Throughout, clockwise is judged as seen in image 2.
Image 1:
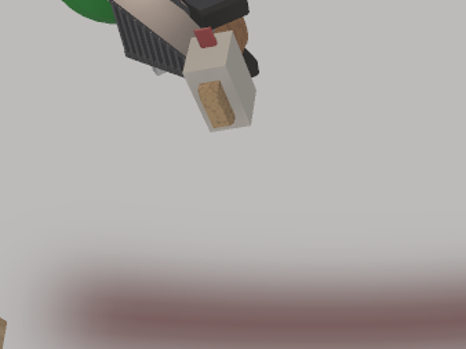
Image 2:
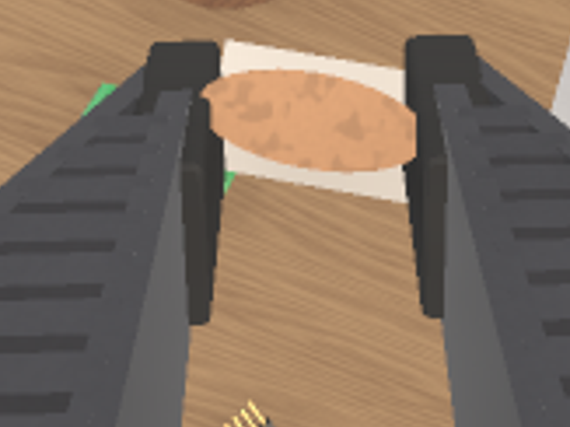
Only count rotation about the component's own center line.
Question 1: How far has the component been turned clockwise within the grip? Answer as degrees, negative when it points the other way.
11
